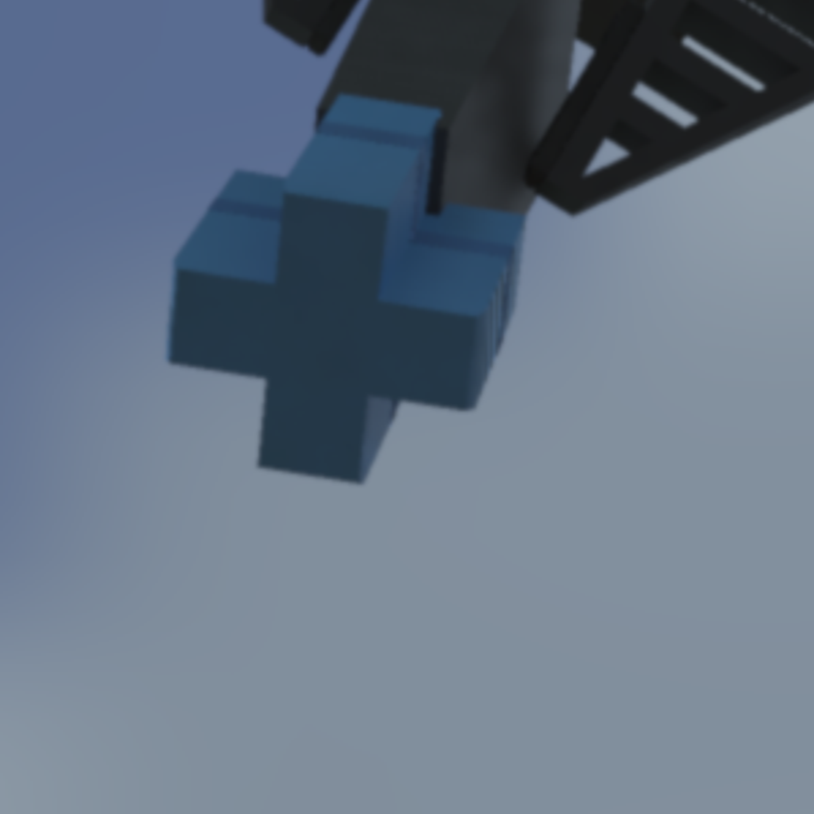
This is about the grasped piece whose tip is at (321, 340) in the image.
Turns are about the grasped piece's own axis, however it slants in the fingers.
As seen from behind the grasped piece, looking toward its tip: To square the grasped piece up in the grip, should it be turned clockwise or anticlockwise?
Anticlockwise
